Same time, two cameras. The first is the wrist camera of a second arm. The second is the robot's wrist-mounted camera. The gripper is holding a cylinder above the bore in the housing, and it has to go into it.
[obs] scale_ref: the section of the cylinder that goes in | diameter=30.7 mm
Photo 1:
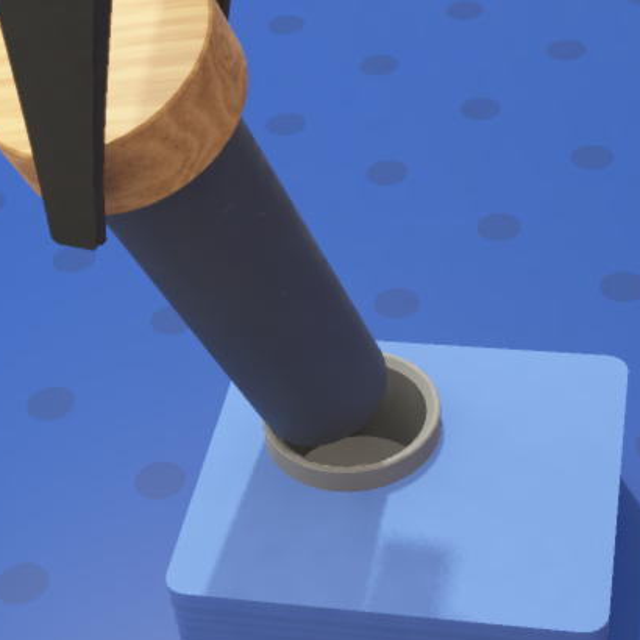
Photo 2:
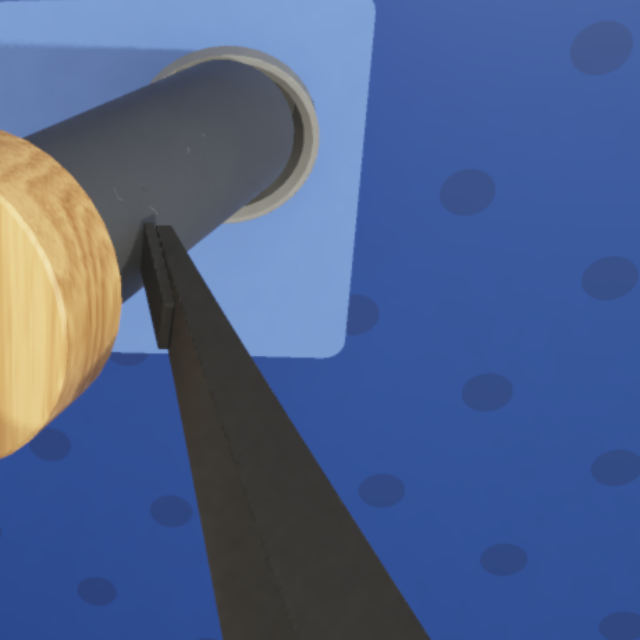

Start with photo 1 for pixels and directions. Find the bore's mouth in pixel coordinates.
(350, 407)
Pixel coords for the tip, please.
(324, 388)
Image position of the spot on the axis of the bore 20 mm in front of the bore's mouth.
(344, 341)
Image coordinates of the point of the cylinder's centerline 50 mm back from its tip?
(245, 273)
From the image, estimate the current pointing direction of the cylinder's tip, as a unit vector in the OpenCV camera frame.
[0.31, 0.41, 0.86]
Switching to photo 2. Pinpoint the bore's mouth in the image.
(224, 143)
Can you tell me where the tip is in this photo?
(225, 129)
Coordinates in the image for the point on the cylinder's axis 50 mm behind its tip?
(133, 184)
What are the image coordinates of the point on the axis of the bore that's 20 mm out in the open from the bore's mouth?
(226, 182)
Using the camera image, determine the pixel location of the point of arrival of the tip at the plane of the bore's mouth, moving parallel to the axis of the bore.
(224, 119)
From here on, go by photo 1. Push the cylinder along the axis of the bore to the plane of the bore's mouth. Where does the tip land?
(326, 405)
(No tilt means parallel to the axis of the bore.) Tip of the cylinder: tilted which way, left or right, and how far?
15° to the right
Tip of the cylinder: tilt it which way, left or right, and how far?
15° to the left
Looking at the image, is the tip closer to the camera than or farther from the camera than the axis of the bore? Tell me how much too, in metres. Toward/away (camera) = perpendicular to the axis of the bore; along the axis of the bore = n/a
Farther, 0.0014 m
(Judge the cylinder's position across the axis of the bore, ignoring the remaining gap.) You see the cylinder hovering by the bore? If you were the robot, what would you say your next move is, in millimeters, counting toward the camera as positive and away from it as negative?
+1.4 mm
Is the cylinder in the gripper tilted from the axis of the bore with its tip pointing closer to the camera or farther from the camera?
Farther
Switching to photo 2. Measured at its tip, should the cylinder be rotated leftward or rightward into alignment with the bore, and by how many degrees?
Leftward, 19°
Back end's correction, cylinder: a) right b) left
a
